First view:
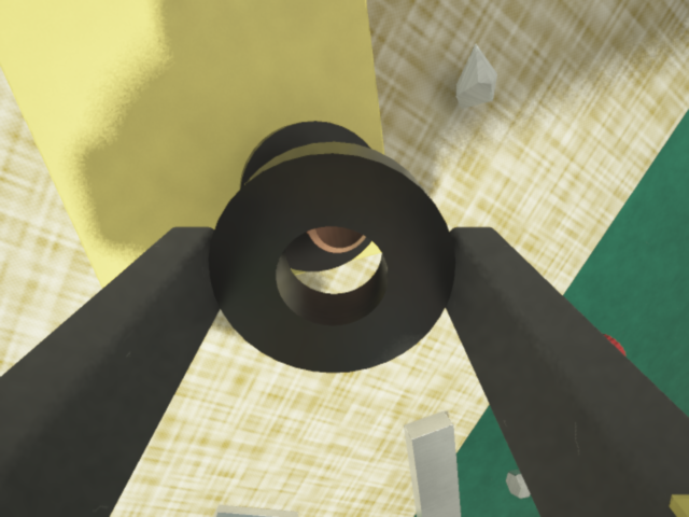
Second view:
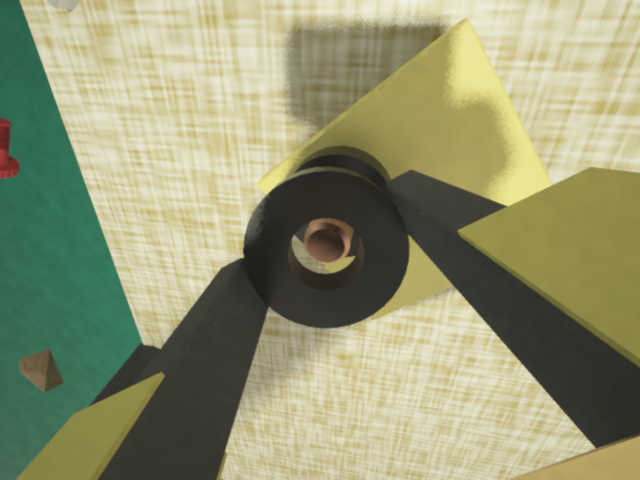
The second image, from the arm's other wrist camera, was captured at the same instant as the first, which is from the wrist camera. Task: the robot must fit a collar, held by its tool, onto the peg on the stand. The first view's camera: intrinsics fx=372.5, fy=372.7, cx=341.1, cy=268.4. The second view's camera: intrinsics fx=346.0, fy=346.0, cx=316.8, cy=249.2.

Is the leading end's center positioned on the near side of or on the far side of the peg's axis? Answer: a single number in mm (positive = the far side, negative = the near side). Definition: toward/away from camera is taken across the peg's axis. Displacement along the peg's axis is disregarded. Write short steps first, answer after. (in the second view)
The second view: leading end at [325, 242], peg at [325, 245]
The first view: leading end at [333, 251], peg at [341, 221]
Let g be the gap along the axis, d the offset away from the second view's camera, and s the offset to the right in the second view
s ≈ -0.5 mm
In the second view it looks -1.4 mm out along the axis: 0.53 g + 0.85 d = -1.4
In the first view it looks 7.5 mm across the axis (down is positive): -1.0 d - 0.03 s = 7.5
Solving: g = 9.4 mm, d = -7.5 mm
Answer: -7.5

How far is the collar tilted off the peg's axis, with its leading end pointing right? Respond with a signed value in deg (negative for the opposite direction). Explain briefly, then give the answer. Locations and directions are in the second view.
Leading end at [325, 242]
10 mm back along its center line: [325, 250]
If it were straight, that would be at [321, 256]
The difference has a component of 2.9 px right
At about 2.84 px/mm, that's 2.9 / 2.84 = 1.0 mm
Its back end leans asin(1.0 / 10) = 6° that way, so its leading end points left
Answer: -6

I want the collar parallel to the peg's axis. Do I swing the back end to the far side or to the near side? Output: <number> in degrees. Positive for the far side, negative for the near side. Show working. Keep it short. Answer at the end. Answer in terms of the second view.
Leading end at [325, 242]
10 mm back along its center line: [325, 250]
If it were straight, that would be at [321, 256]
The difference has a component of 6.2 px to the near side
At about 2.37 px/mm, that's 6.2 / 2.37 = 2.6 mm
Its back end leans asin(2.6 / 10) = 15° that way, so its leading end points to the far side
Answer: +15
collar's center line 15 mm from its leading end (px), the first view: [332, 278]
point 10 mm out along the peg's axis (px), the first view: [351, 229]
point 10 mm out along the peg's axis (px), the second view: [321, 258]
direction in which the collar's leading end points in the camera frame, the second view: [0.01, -0.32, 0.95]
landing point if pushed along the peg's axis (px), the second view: [329, 230]
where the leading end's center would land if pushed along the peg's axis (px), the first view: [325, 242]

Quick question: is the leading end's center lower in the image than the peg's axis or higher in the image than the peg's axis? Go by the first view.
lower

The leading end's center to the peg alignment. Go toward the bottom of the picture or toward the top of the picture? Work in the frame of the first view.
up
